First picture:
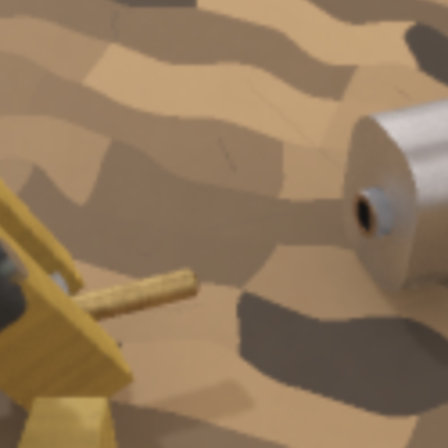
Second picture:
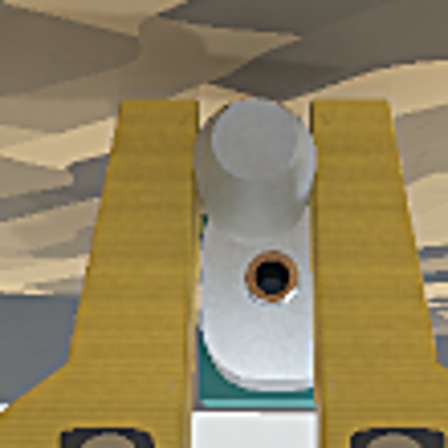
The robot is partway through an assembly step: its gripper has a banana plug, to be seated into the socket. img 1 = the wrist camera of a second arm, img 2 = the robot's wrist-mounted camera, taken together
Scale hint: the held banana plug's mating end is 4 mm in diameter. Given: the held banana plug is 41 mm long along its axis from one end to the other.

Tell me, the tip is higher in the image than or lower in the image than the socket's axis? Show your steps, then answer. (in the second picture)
Tip at (254, 220), socket at (272, 277)
Gap along the axis ≈ 26.8 mm
Pushed straight in, it lands at (255, 257)
Its miss has a component of 19.3 px up in the image
Scale that way ≈ 7.76 px/mm
Offset = 19.3 / 7.76 = 2.5 mm
Answer: Higher
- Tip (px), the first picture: (195, 282)
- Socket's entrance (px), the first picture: (364, 215)
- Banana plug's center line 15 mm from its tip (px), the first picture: (88, 307)
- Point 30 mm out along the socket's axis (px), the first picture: (167, 263)
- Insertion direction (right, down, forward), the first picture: [0.88, -0.26, 0.39]
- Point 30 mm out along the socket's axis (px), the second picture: (274, 238)
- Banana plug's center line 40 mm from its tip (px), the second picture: (254, 140)
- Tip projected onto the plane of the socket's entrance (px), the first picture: (368, 237)
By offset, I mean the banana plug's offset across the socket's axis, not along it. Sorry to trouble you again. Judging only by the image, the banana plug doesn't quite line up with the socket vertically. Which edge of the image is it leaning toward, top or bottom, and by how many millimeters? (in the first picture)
Bottom, 3.3 mm
